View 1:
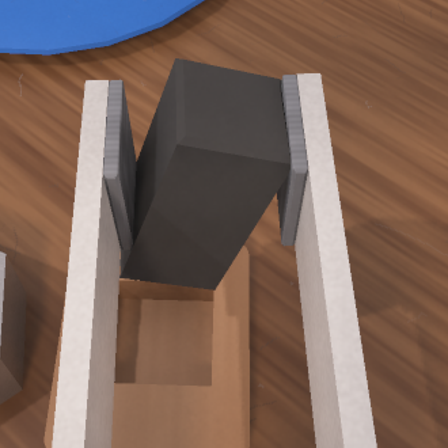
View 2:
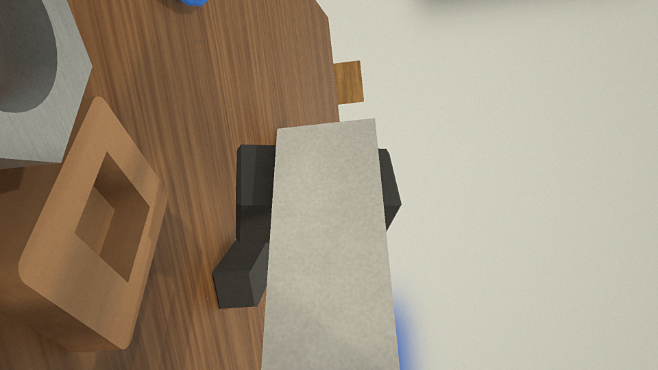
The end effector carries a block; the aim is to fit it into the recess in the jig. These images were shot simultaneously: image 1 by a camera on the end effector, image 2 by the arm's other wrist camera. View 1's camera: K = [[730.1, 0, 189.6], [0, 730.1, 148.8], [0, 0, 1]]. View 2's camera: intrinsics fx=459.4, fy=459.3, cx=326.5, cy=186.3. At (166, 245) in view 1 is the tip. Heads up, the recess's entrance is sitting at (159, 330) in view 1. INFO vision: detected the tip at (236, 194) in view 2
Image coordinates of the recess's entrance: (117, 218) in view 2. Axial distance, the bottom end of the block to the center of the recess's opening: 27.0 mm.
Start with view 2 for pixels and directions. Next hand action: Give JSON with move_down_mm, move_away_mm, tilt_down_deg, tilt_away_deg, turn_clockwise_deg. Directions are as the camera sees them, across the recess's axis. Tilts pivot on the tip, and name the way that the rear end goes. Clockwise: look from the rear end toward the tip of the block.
{"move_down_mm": 2.9, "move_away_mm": -5.7, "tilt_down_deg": -6, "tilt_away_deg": -19, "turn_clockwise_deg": 3}
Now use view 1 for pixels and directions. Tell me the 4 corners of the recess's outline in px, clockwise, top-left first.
(111, 280), (214, 282), (211, 386), (100, 382)
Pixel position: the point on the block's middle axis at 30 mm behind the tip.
(218, 139)
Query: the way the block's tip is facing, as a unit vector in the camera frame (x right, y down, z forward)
[-0.28, 0.63, 0.72]
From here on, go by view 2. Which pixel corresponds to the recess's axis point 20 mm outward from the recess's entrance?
(200, 210)
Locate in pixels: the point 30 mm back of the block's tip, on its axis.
(357, 195)
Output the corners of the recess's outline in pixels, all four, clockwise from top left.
(106, 150), (150, 206), (128, 282), (74, 233)
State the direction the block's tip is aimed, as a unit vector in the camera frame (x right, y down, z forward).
[-0.98, -0.01, -0.21]
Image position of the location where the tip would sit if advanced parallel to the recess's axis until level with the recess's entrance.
(129, 204)
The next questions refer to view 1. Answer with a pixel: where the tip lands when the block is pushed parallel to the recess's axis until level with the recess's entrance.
(174, 304)
